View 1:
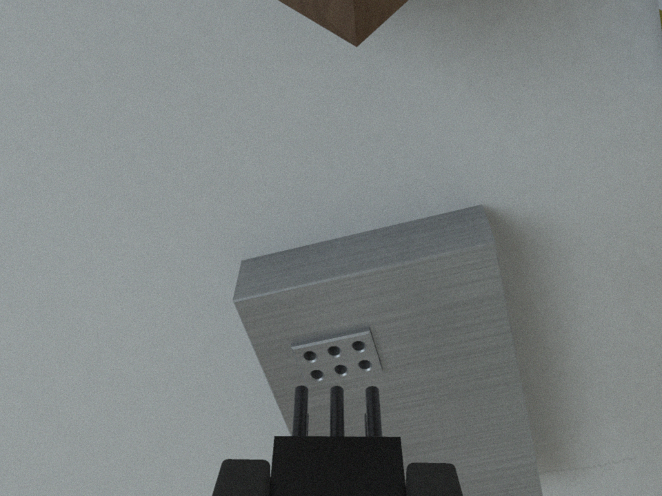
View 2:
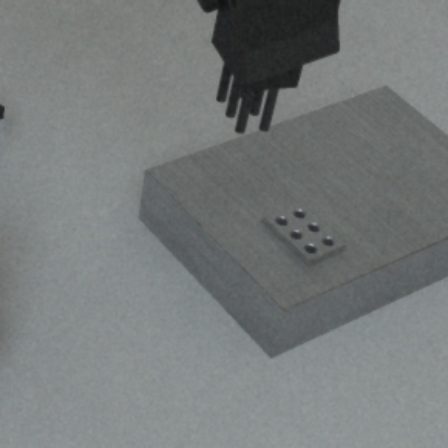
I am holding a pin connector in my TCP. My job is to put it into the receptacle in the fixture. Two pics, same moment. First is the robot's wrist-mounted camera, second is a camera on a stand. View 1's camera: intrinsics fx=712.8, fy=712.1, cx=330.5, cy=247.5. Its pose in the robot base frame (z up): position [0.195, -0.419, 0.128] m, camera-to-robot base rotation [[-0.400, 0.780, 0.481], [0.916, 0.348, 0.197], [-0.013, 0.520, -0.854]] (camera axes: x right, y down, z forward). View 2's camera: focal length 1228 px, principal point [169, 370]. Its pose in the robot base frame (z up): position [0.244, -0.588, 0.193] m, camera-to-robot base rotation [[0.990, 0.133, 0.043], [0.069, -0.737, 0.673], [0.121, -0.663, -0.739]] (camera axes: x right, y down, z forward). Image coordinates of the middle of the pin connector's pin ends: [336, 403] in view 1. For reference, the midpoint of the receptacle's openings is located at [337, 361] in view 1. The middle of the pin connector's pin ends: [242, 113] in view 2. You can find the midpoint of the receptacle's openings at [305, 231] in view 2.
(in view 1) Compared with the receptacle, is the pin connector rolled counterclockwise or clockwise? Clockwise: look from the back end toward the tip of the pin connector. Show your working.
Across its tip, its midline runs from [297, 403] to [376, 403]
Matched to the receptacle, that would run from [298, 410] to [375, 395]
So it's rolled about 16° clockwise
Answer: clockwise
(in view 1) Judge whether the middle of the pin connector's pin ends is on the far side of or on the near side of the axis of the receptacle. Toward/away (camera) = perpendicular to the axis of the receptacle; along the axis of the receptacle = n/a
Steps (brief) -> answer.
View 1: tip at [336, 403], receptacle at [337, 361]
View 2: tip at [242, 113], receptacle at [305, 231]
Let g be the gap along the axis, d the offset away from view 1's camera, and s the offset to the right in view 1
s ≈ -0.1 mm
In view 1 it looks 6.1 mm out along the axis: 0.65 g + 0.76 d = 6.1
In view 2 it looks -17.7 mm across the axis (right is positive): 0.83 d - 0.55 s = -17.7
Solving: g = 34.4 mm, d = -21.4 mm
Answer: near side
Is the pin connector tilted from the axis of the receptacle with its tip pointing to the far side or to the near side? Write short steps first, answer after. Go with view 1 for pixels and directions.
If it were straight, the pin connector would be seen about 44° from end-on
It's seen about 45° from end-on
Its back end leans 45 - 44 = 1° to the far side, so its tip points to the near side
Answer: near side
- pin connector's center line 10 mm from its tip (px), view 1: [336, 457]
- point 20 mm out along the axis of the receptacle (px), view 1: [336, 434]
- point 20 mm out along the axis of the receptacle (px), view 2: [324, 159]
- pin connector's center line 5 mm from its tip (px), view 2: [247, 92]
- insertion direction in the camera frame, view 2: [-0.12, 0.66, 0.74]
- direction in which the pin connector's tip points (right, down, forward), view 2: [-0.15, 0.68, 0.72]
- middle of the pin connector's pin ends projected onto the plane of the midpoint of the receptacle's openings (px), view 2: [216, 244]
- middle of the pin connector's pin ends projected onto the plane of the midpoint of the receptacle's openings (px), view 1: [337, 273]
